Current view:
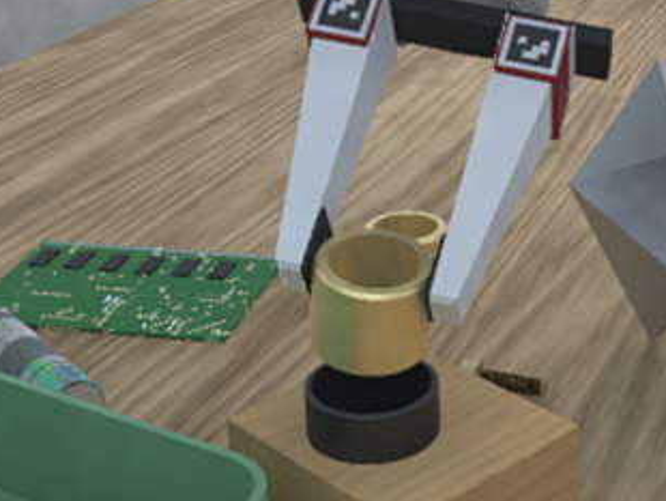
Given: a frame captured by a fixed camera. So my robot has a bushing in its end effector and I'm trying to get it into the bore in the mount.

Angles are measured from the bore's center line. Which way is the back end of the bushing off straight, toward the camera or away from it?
Toward the camera, by 10°.
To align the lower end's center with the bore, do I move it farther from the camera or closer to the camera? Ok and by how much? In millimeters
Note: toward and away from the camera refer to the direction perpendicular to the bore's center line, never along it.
2.8 mm closer
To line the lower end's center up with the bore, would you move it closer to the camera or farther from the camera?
closer
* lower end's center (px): [369, 337]
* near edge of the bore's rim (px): [373, 413]
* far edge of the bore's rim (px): [370, 352]
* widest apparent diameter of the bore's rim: 122 px
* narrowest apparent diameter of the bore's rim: 61 px
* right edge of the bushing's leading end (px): [428, 338]
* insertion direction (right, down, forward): [0.02, 0.96, 0.29]
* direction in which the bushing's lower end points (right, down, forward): [-0.09, 0.89, 0.44]
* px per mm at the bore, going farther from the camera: 2.0
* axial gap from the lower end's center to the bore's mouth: 10.9 mm
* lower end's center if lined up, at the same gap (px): [369, 342]
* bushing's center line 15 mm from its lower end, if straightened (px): [366, 282]
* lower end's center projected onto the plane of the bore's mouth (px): [371, 376]
